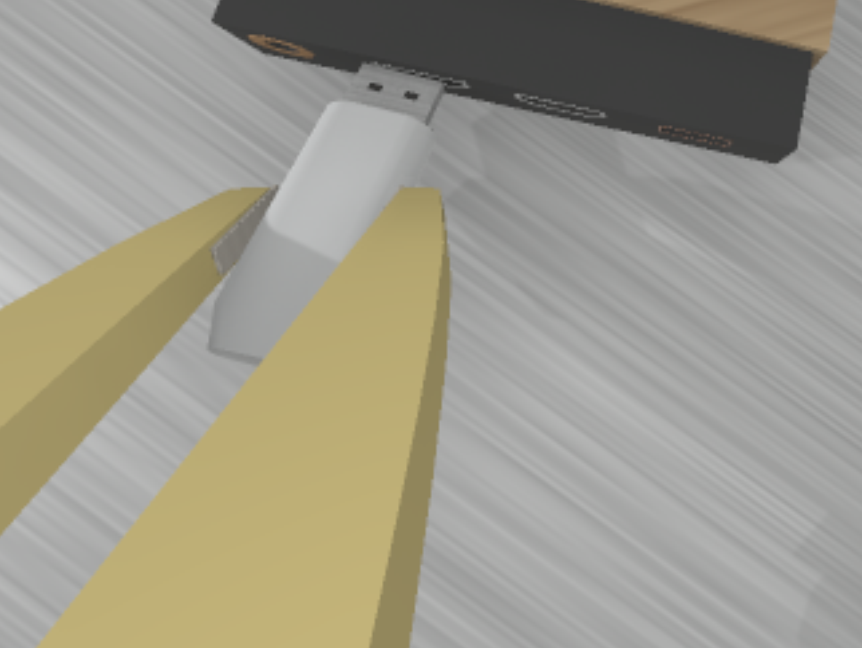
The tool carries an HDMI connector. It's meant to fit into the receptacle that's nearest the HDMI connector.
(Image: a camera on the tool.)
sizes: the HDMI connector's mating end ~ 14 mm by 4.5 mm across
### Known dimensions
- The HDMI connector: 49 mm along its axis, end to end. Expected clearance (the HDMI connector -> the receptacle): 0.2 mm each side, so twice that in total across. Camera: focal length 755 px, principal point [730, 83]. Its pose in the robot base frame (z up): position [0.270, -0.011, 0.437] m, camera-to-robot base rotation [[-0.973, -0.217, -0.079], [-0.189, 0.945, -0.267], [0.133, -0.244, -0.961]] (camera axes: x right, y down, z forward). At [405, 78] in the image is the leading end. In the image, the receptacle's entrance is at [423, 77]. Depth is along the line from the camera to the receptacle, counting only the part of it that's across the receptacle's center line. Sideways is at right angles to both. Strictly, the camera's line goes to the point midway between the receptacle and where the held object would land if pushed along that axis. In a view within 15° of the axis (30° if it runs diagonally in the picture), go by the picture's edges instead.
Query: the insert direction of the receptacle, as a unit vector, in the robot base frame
[0.00, -1.00, 0.00]

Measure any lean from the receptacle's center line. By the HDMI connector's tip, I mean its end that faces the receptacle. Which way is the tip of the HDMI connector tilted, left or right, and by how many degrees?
Right, 8 degrees

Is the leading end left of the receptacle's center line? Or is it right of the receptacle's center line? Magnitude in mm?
3 mm left

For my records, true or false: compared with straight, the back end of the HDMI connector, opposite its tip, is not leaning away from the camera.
True

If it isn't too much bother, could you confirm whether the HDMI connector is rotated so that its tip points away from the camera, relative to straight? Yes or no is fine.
Yes

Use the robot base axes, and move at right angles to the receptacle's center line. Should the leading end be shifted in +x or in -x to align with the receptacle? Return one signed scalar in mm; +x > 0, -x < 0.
-3

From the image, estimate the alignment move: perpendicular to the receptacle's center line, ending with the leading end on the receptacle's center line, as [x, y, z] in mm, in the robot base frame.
[-2.9, 0.0, 0.0]

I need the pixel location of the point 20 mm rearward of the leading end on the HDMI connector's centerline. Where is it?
[354, 177]

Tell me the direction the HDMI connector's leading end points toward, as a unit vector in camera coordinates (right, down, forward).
[0.16, -0.80, 0.58]

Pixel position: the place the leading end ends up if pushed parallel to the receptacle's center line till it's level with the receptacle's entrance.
[407, 73]

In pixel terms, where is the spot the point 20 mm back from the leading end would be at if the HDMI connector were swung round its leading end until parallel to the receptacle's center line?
[369, 190]
